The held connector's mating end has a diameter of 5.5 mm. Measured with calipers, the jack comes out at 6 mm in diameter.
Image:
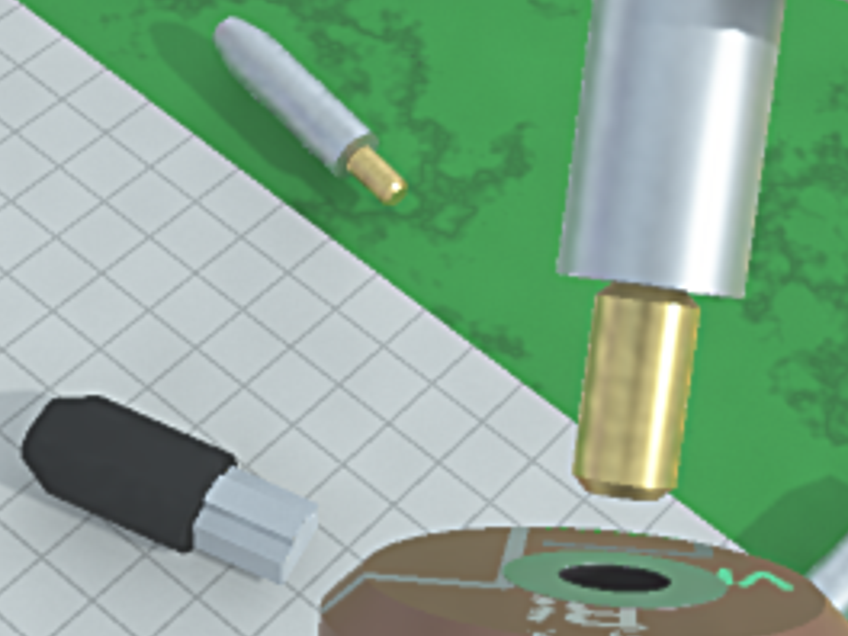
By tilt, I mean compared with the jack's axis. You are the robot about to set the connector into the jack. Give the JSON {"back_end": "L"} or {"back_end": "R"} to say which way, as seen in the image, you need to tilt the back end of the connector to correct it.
{"back_end": "L"}
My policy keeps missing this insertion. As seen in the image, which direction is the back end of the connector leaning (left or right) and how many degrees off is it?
Right, 3.3 degrees
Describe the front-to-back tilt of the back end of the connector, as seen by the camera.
Leaning away from the camera
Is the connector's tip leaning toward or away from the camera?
It's leaning toward the camera.
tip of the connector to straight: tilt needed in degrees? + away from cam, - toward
+6.0°
